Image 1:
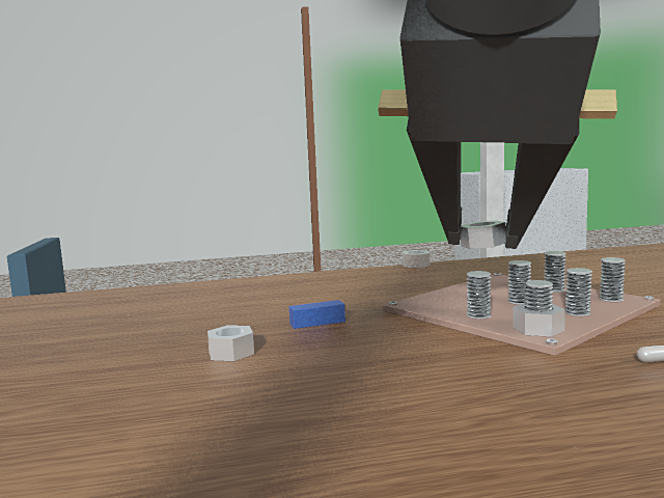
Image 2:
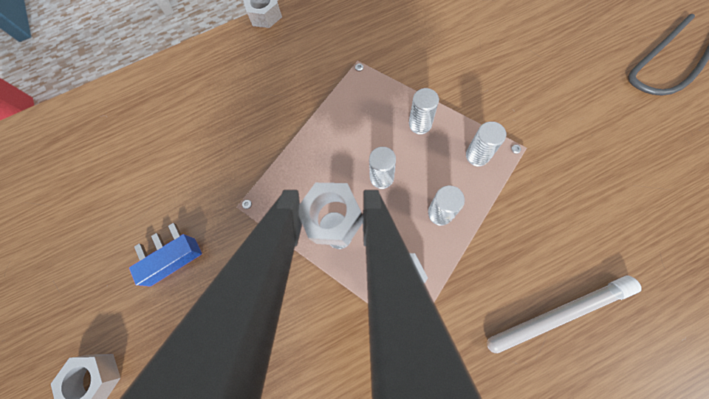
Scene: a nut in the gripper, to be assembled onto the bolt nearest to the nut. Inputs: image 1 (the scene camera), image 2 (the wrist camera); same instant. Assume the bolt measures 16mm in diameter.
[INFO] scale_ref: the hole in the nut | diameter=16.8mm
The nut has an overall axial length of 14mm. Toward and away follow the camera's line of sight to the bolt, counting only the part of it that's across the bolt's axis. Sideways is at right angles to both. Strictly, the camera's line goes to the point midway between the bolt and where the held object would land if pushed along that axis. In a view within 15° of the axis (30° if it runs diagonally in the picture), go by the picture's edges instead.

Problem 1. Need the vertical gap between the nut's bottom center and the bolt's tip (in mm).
19.3 mm

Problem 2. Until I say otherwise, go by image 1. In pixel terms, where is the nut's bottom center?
(483, 244)

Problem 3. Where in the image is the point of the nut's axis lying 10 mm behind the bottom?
(482, 229)

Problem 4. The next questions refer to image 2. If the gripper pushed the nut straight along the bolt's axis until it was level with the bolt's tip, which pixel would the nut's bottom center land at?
(339, 227)

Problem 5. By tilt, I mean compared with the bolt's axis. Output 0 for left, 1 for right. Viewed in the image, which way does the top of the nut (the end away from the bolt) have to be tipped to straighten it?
1

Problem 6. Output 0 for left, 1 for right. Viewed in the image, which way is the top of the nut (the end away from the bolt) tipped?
0

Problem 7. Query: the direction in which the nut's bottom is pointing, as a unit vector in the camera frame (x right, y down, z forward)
[0.16, 0.31, 0.94]

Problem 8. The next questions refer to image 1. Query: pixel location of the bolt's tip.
(478, 273)

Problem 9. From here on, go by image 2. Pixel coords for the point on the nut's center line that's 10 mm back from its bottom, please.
(329, 212)

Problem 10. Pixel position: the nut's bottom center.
(334, 218)

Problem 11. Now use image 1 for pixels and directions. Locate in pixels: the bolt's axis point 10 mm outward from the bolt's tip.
(478, 258)

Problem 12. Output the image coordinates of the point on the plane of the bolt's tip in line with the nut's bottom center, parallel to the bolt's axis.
(483, 273)

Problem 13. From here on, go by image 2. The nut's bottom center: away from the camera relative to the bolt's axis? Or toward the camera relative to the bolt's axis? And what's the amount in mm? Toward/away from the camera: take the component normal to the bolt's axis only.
toward, 2.7 mm

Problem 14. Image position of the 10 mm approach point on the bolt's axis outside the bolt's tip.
(330, 220)

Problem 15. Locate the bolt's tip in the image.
(333, 225)
